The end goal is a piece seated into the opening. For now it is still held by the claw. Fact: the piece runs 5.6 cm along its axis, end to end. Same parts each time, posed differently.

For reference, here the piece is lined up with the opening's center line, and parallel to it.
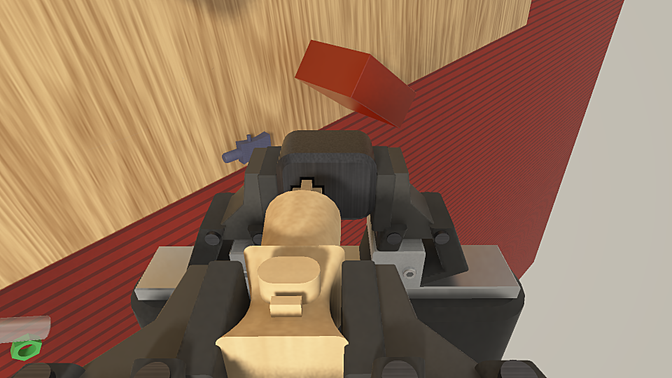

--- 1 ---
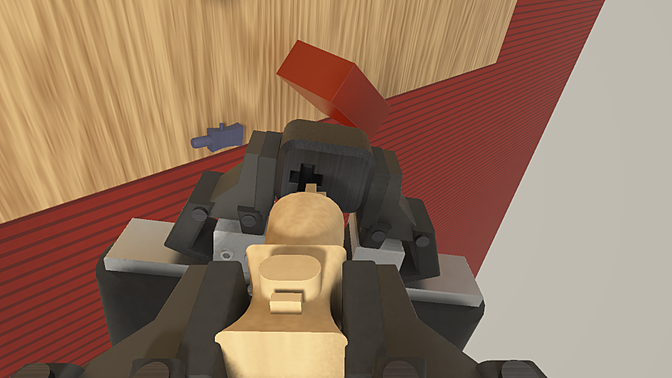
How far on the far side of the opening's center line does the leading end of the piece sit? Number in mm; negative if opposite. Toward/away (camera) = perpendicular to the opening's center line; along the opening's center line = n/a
3.1

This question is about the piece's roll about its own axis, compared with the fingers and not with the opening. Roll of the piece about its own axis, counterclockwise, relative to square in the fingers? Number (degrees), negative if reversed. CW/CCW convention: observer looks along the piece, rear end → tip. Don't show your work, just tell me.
0.0
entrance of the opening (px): (306, 178)
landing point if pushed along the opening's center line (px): (312, 188)
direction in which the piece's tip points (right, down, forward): [0.02, -0.49, 0.87]

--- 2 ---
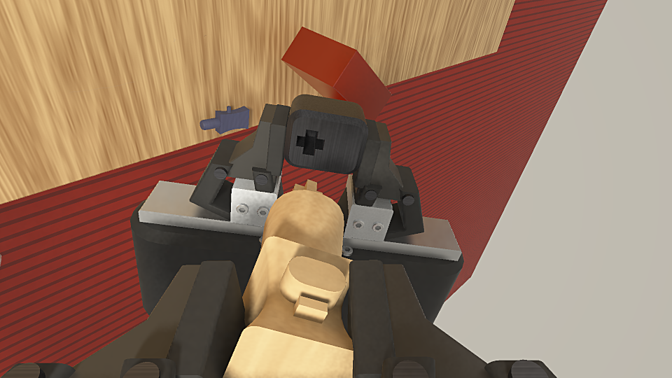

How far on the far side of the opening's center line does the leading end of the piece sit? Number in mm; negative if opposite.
1.5

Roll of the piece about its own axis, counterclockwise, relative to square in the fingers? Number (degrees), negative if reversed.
-22.3
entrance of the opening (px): (310, 143)
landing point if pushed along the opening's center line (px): (310, 147)
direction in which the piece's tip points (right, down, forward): [-0.01, -0.51, 0.86]

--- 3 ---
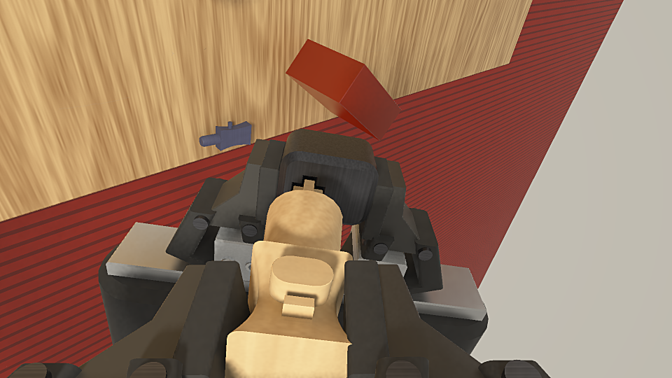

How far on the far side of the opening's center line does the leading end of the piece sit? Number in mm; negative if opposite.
-0.4

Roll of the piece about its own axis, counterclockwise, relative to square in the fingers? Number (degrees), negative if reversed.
-10.4
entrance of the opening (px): (307, 190)
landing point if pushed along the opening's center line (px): (307, 189)
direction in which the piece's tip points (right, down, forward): [-0.01, -0.51, 0.86]

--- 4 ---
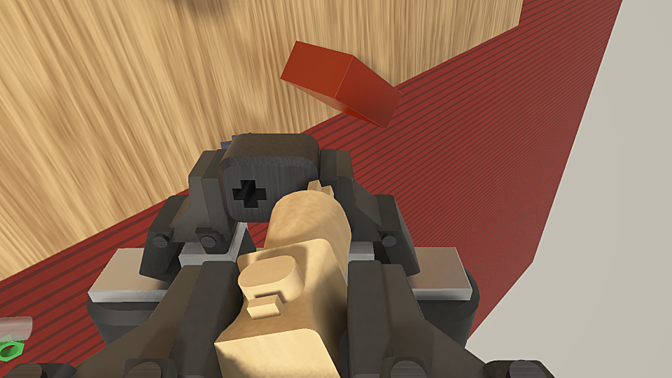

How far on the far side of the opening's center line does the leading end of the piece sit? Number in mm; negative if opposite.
-5.7

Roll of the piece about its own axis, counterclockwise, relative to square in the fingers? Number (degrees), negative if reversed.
17.6
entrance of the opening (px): (249, 194)
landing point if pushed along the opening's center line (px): (318, 191)
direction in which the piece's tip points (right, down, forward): [0.06, -0.51, 0.86]

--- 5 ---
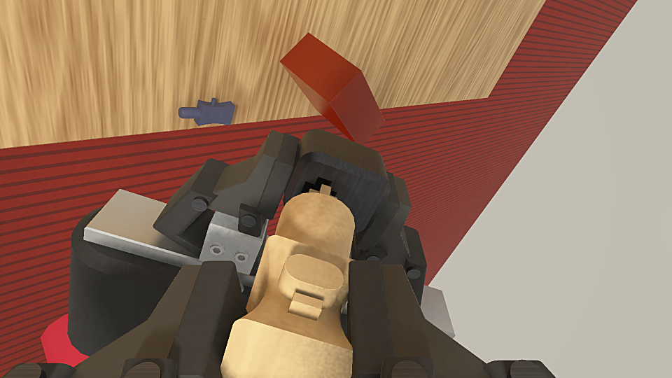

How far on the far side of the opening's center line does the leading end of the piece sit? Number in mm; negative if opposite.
0.9

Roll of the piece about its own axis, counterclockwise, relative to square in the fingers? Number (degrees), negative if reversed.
-18.7
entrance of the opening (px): (318, 192)
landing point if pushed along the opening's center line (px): (322, 195)
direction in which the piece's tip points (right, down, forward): [0.08, -0.48, 0.87]

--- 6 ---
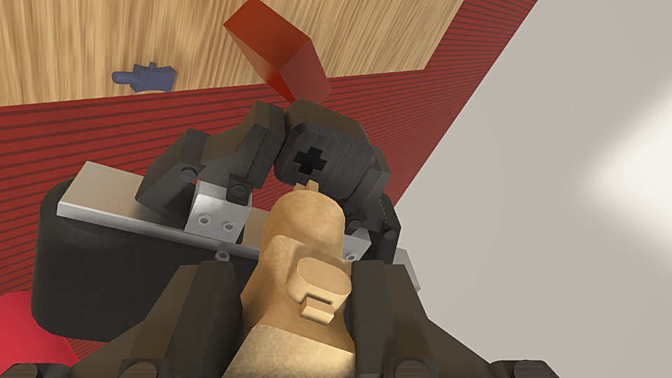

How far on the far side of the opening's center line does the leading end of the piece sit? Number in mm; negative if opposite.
3.7

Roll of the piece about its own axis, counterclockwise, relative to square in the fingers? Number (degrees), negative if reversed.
-27.8
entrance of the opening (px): (310, 161)
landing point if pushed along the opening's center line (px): (304, 173)
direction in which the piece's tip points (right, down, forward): [-0.01, -0.51, 0.86]

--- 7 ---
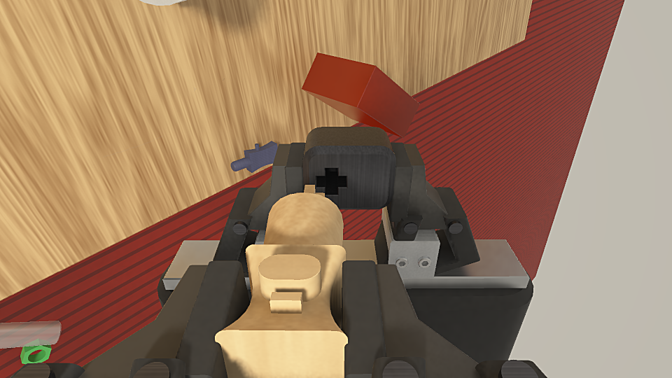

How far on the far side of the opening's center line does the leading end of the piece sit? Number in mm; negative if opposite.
0.6

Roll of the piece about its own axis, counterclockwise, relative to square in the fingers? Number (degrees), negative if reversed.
0.0
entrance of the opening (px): (331, 182)
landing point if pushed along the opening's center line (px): (312, 182)
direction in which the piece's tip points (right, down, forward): [0.01, -0.48, 0.88]
